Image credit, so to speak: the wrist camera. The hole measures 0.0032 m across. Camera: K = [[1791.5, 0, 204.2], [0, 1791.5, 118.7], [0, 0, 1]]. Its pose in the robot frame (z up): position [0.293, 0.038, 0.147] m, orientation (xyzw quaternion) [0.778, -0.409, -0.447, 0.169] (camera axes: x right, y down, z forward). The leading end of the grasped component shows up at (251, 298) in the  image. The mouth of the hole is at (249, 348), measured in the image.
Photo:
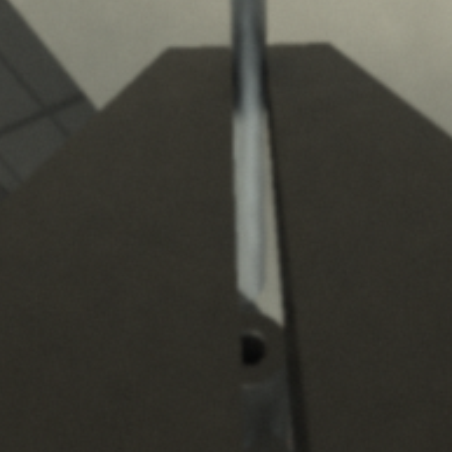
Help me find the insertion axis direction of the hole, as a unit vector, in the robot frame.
[-0.96, -0.24, -0.17]

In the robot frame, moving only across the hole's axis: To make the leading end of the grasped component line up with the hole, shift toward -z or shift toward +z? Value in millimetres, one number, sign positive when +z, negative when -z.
0.6

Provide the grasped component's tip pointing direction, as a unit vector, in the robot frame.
[-0.96, -0.22, -0.20]

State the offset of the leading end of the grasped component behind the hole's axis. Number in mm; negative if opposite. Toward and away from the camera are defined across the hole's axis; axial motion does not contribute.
0.5

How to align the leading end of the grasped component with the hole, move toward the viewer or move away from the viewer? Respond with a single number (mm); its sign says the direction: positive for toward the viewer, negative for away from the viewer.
0.5

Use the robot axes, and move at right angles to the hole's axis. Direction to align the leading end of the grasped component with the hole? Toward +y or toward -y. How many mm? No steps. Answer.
0.0 mm

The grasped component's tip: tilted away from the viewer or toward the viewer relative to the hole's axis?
away

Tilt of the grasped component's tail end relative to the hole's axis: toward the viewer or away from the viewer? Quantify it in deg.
toward, 2 deg
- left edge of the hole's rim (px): (232, 348)
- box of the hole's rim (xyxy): [232, 332, 266, 363]
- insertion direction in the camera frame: [0.03, 0.50, 0.86]
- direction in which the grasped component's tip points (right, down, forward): [0.03, 0.47, 0.88]
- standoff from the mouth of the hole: 10.5 mm
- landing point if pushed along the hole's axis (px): (252, 343)
